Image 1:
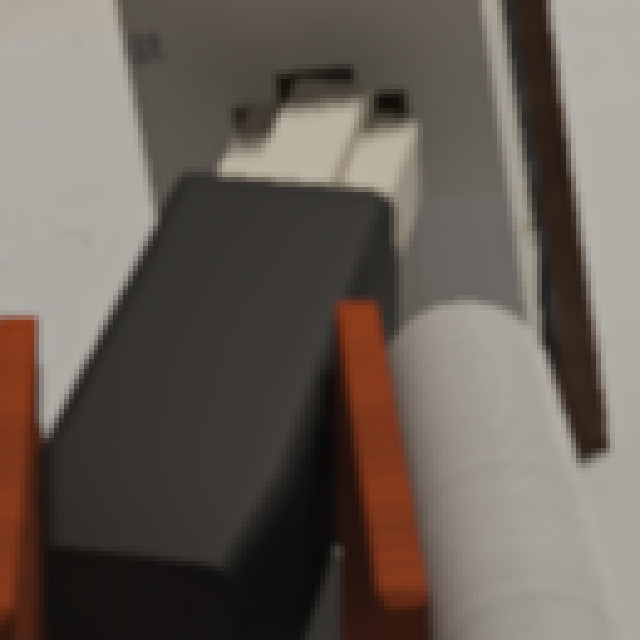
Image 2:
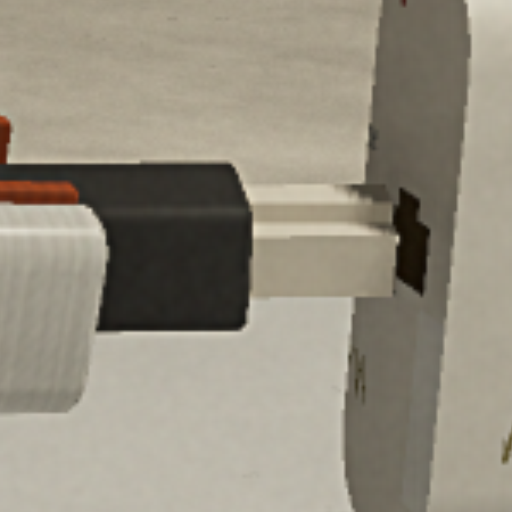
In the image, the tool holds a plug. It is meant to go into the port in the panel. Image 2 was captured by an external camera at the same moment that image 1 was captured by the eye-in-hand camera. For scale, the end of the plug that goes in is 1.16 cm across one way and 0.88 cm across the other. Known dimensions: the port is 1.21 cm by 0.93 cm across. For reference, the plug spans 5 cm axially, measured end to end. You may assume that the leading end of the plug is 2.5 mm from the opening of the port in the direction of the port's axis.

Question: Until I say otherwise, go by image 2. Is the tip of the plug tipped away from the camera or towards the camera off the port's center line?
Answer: towards
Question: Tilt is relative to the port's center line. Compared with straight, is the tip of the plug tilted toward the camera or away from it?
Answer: The tip is tilted 10° toward the camera.
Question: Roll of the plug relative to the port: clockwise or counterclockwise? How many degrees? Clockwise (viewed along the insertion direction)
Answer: clockwise, 8°
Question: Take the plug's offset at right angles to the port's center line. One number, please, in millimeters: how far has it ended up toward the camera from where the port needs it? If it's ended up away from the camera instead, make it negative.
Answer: +1 mm
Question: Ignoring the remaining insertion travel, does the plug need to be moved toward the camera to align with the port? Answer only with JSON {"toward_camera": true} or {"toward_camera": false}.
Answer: {"toward_camera": false}
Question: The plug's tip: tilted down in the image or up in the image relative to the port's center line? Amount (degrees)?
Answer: up, 1°
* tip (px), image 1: [336, 150]
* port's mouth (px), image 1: [325, 145]
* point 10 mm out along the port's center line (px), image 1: [317, 211]
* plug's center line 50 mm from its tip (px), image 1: [140, 623]
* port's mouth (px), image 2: [404, 247]
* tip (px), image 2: [386, 243]
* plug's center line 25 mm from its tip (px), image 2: [142, 246]
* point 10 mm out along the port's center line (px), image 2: [312, 247]
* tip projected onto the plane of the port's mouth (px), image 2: [409, 243]
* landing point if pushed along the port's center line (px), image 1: [338, 134]
